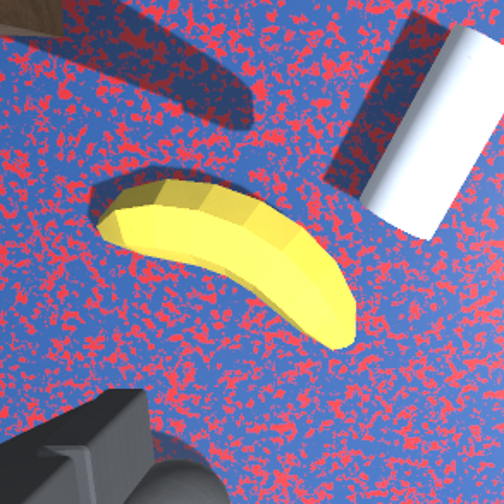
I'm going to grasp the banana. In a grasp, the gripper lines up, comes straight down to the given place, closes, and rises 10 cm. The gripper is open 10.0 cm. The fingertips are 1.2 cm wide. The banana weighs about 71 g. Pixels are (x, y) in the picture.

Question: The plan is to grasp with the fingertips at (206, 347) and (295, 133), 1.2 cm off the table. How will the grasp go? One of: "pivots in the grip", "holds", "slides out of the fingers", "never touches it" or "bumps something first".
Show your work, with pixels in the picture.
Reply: Way in: clear.
The fingers overlap it by 1.9 cm from their tips.
Width at the pads: 3.6 cm
Once gripped, the pads press on it about 5° from head-on.
Weight: about 71 g
Center of mass: (238, 250), 0.6 cm horizontally from the middle of where it's gripped
The pads can hold that.
Answer: holds
